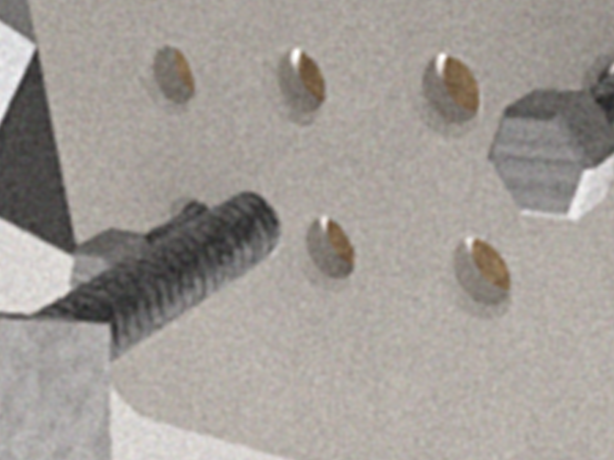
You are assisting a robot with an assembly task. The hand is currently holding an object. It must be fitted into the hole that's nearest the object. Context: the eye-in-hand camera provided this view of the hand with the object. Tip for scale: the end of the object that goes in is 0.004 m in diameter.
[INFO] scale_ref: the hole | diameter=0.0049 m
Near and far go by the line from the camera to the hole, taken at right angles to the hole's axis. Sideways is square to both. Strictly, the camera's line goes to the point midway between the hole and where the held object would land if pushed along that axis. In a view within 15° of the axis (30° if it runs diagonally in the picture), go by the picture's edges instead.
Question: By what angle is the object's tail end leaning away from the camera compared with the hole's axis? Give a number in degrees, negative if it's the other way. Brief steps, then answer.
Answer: Tip at (256, 223)
10 mm back along its center line: (121, 306)
If it were straight, that would be at (115, 306)
The difference has a component of 5.5 px nearer to the camera
At about 11.83 px/mm, that's 5.5 / 11.83 = 0.5 mm
Its tail end leans asin(0.5 / 10) = 3° that way, so its tip points further from the camera
Final answer: -3
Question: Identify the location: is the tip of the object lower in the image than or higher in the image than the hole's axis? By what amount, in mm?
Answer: Lower, 1.2 mm
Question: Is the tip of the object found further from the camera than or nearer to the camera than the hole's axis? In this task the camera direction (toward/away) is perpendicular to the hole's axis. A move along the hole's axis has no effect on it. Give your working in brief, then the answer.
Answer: Tip at (256, 223), hole at (444, 93)
Gap along the axis ≈ 19.8 mm
Pushed straight in, it lands at (462, 103)
Its miss has a component of 10.6 px nearer to the camera
Scale that way ≈ 11.16 px/mm
Offset = 10.6 / 11.16 = 0.9 mm
Final answer: Nearer
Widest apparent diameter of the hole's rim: 73 px
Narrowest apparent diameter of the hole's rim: 54 px
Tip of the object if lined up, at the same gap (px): (237, 210)
